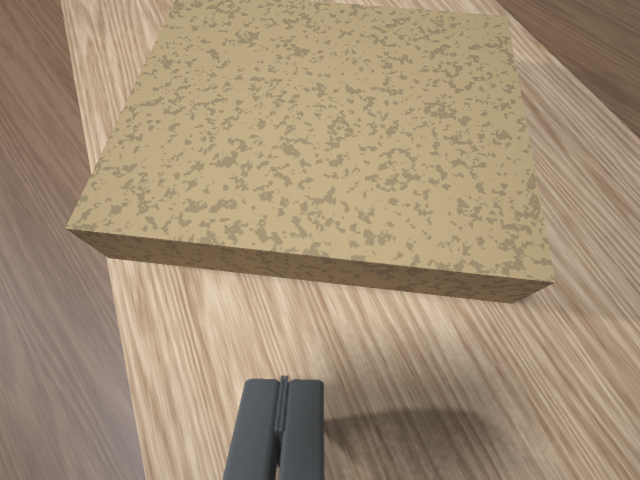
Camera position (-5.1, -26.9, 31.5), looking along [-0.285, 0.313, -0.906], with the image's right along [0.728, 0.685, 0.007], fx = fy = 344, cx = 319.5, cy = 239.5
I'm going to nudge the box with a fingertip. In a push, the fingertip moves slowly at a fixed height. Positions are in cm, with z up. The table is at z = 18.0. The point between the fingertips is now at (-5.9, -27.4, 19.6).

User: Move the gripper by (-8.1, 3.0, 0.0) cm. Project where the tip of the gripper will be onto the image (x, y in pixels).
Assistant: (199, 188)

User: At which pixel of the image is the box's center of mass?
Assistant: (324, 126)

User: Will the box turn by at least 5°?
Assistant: Yes

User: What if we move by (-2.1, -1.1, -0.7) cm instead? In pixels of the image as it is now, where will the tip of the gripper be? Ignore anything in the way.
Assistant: (221, 374)

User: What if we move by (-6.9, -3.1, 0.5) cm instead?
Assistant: (73, 311)
